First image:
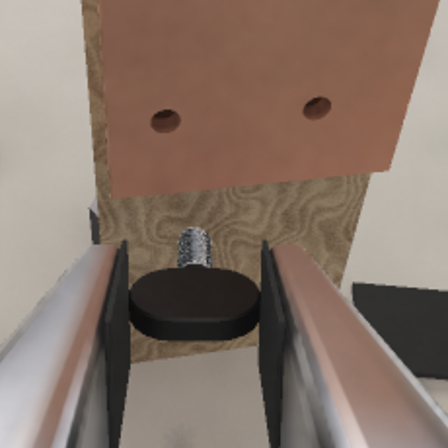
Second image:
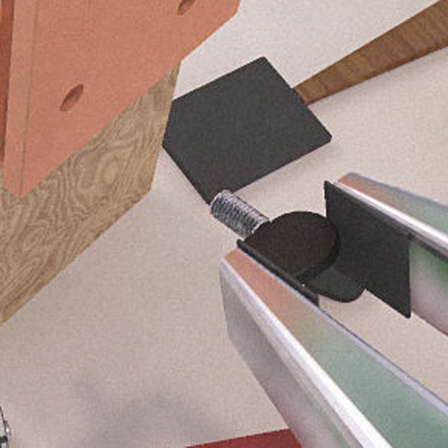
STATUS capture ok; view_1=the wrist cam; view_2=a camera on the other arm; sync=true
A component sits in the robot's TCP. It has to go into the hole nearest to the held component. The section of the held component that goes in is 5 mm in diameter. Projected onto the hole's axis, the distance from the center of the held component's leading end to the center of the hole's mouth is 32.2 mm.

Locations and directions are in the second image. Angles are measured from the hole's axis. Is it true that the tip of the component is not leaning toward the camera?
Yes

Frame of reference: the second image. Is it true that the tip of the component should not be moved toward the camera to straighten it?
No

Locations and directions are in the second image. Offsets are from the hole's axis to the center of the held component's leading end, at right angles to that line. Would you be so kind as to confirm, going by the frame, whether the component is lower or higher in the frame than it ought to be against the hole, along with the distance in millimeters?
Higher, 1.7 mm

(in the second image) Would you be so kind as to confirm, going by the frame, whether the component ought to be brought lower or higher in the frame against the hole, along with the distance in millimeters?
Lower, 1.7 mm

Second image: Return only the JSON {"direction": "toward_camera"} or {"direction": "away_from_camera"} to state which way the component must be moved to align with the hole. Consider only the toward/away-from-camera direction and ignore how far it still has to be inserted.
{"direction": "away_from_camera"}

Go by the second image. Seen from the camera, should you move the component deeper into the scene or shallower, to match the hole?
Deeper

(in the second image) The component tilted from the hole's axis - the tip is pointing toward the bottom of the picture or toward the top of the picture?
down

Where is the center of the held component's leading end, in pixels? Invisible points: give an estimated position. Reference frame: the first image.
(194,241)

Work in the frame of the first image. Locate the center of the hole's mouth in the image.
(165,121)

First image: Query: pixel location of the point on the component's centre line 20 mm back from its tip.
(194,322)

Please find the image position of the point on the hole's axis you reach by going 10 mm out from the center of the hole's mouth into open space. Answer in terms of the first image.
(173,157)

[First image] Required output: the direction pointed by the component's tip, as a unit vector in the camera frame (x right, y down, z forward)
[0.01, -0.25, 0.97]

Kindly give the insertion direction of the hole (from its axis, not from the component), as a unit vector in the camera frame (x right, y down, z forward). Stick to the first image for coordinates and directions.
[-0.17, -0.60, 0.79]

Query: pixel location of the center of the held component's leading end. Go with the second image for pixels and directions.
(220,203)

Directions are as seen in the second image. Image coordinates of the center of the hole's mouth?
(72,98)

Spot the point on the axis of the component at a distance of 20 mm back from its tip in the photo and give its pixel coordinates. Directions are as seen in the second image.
(307,265)

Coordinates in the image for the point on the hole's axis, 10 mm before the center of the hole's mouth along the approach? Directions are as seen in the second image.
(115,133)

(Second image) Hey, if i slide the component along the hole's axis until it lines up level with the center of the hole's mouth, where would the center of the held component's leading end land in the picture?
(73,86)

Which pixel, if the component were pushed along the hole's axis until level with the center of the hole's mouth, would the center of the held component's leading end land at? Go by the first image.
(165,107)
